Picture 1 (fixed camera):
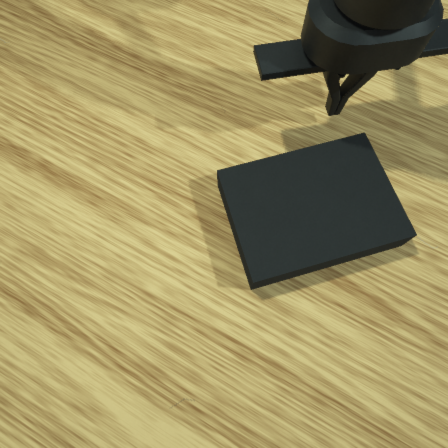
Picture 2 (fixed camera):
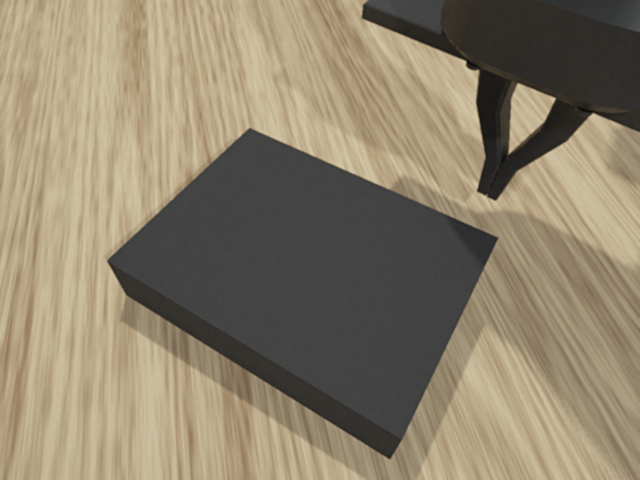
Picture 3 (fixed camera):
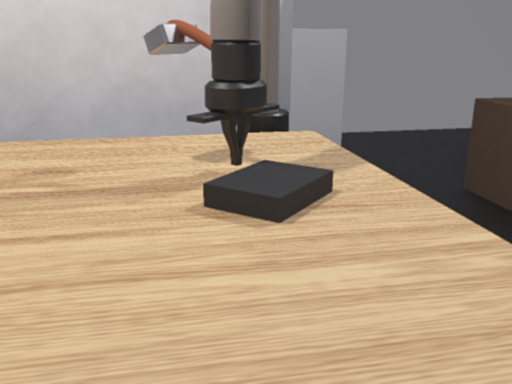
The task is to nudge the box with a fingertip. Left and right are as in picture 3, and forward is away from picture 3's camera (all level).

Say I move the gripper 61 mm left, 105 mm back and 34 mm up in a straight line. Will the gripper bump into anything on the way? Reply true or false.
false
